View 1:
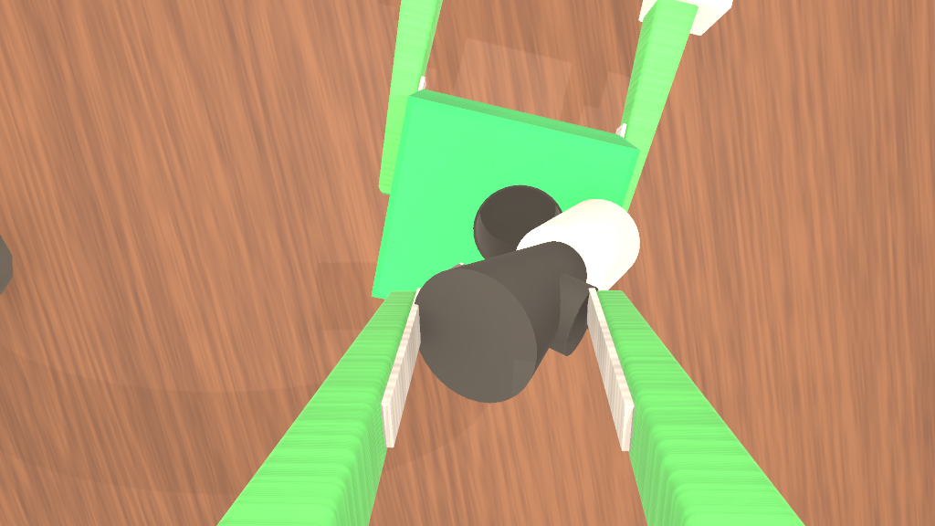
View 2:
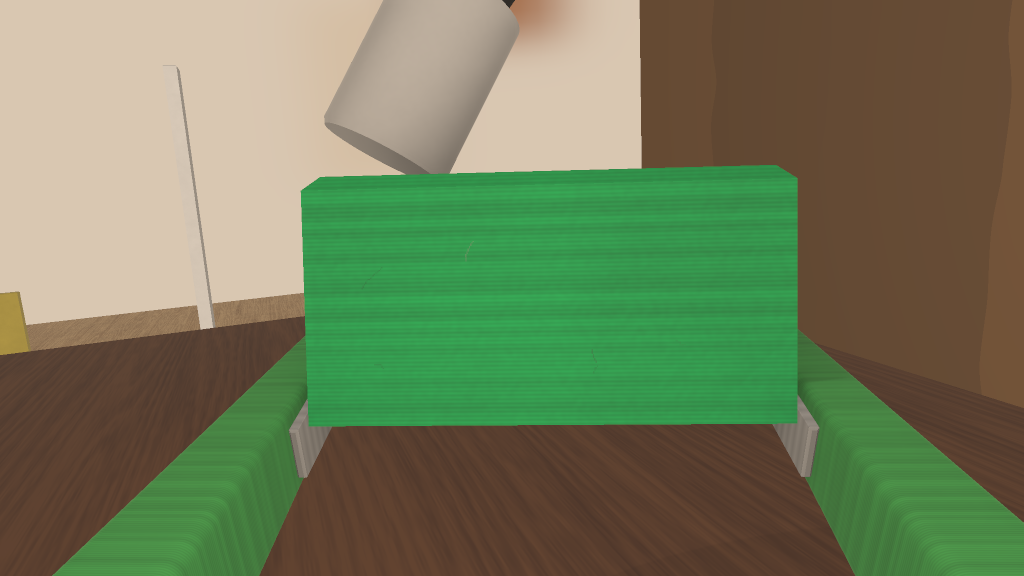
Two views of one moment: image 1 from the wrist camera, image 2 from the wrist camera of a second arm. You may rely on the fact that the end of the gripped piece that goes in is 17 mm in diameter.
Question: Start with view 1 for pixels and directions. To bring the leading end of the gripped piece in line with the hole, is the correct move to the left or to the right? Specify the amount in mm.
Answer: Left, 16 mm
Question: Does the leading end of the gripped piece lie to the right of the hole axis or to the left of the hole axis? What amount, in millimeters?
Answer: Right, 16 mm
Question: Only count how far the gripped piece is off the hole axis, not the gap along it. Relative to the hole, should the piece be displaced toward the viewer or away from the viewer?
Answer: Toward the viewer
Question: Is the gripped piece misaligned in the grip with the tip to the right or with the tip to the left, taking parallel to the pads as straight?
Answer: Right
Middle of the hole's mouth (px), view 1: [519, 230]
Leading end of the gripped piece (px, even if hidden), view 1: [599, 238]
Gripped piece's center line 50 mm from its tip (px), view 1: [478, 331]
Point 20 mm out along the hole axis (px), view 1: [521, 261]
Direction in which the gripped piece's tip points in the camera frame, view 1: [0.52, -0.28, 0.81]
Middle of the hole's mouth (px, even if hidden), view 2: [510, 190]
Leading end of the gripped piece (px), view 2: [383, 155]
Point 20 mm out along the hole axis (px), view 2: [507, 37]
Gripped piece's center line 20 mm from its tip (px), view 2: [452, 17]
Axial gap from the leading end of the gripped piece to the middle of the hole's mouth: 5 mm
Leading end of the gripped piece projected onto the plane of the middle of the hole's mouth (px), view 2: [384, 191]
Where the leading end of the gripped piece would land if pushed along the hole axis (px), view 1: [596, 232]
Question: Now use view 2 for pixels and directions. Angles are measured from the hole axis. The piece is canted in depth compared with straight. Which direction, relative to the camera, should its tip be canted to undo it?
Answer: Away from the camera
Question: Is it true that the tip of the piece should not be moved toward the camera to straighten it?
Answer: Yes
